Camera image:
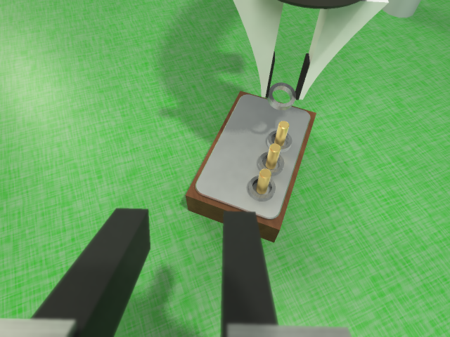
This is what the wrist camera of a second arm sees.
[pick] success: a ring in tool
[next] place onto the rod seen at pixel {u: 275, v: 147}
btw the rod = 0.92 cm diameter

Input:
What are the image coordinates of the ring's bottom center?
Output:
[280, 98]
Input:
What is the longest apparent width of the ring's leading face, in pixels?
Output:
27
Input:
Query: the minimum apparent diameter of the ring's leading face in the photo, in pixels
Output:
23
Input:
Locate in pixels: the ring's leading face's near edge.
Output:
[277, 109]
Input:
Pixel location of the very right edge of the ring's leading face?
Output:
[293, 102]
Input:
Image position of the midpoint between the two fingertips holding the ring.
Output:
[281, 94]
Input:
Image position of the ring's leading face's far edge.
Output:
[283, 87]
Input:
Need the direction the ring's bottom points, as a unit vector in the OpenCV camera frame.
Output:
[-0.09, 0.31, 0.95]
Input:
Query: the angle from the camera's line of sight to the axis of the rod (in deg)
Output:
38.1
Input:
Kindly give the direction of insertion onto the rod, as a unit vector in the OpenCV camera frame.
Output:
[-0.02, 0.54, 0.84]
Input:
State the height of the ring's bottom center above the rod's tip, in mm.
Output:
22.5
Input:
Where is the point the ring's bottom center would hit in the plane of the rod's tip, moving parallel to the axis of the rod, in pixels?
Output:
[276, 117]
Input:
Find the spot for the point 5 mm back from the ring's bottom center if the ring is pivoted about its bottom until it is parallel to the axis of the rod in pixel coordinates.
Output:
[281, 93]
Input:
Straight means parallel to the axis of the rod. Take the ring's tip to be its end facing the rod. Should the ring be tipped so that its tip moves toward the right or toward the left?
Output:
Its tip should move toward the right.
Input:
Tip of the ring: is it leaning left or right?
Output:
Left.
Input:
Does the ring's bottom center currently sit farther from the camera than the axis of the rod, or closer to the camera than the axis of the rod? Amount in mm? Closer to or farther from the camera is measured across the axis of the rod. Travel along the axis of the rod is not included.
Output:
32.7 mm farther
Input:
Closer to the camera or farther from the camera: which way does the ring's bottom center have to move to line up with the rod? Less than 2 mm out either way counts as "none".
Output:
Closer
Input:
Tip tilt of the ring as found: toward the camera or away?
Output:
As found, the tip is tilted 12.8° away from the camera.
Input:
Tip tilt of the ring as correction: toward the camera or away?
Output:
As correction, the tip should be tilted 12.8° toward the camera.
